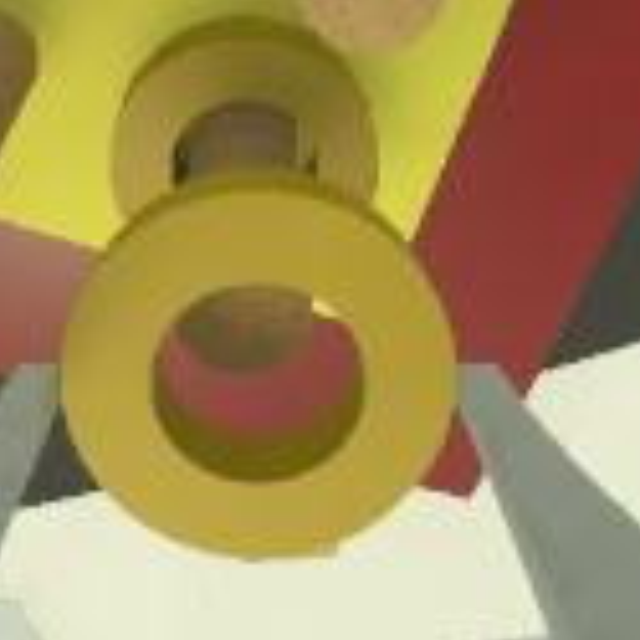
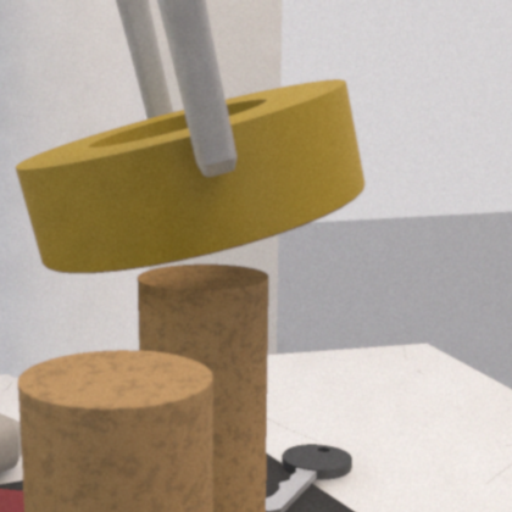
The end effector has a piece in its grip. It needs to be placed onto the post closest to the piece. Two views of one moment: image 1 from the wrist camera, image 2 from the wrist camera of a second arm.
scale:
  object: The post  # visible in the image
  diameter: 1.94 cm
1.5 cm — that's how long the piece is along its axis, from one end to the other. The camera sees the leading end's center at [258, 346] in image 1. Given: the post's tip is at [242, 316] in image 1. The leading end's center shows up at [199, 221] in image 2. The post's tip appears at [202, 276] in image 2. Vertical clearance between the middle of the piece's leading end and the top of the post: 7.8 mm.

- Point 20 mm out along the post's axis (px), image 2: [202, 138]

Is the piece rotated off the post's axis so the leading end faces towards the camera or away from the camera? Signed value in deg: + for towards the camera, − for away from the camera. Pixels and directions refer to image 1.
-13

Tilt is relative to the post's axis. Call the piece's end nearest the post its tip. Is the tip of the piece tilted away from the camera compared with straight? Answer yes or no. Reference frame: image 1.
yes

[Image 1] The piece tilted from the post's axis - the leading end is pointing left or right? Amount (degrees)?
0°
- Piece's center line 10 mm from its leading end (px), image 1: [258, 372]
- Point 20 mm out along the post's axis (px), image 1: [241, 399]
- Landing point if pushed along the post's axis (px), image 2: [199, 273]
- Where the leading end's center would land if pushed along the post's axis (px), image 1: [257, 315]
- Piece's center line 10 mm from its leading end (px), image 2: [184, 155]

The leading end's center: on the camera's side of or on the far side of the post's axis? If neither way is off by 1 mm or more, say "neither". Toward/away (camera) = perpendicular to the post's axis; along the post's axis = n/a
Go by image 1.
neither

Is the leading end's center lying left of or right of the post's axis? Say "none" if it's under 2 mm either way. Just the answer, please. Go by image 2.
none

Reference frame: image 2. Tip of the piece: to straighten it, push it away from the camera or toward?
Toward

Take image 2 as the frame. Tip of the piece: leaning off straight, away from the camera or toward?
Away

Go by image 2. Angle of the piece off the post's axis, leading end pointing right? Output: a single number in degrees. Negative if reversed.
13

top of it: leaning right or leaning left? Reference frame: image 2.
left
